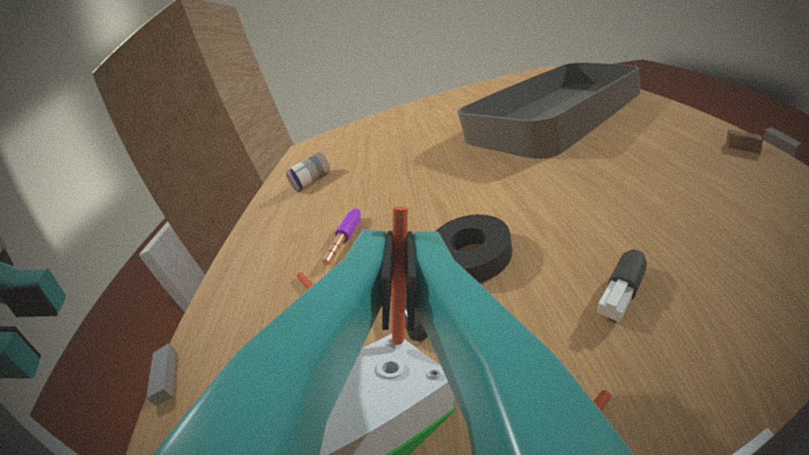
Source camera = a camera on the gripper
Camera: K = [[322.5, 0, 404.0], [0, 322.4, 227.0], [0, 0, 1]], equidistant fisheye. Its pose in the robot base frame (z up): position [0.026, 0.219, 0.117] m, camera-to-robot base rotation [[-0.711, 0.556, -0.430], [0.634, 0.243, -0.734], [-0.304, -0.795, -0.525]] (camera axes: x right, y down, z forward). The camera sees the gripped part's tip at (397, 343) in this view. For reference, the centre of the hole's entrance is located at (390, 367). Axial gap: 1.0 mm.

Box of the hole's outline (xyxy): [381, 361, 399, 373]
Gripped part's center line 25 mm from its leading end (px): (398, 288)
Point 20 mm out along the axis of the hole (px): (387, 324)
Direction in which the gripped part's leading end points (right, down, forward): [-0.02, 0.95, 0.31]
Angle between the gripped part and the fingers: 90°
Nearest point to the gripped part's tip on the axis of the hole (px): (390, 365)
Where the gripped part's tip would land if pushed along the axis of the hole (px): (398, 345)
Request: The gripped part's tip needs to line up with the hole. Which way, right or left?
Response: Left
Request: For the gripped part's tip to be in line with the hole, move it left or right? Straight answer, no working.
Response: Left
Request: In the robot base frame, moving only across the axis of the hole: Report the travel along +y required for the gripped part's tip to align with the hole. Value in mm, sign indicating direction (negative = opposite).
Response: 7.9
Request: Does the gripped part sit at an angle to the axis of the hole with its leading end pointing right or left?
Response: Left
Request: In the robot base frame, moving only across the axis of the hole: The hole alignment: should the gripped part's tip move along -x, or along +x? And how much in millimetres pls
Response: +x, 9.1 mm
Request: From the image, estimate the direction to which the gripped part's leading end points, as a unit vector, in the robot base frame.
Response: [0.41, -0.01, -0.91]
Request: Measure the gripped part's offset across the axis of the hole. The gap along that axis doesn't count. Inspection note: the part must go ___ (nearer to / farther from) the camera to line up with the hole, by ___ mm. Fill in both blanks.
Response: Nearer to, 12.1 mm
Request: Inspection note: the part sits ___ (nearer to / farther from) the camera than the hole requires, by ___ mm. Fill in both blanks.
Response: Farther from, 12.1 mm
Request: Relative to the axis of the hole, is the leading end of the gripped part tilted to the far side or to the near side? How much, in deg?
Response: Near side, 1°
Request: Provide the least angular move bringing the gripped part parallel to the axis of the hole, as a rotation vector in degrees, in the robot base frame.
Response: [1, 3, 0]
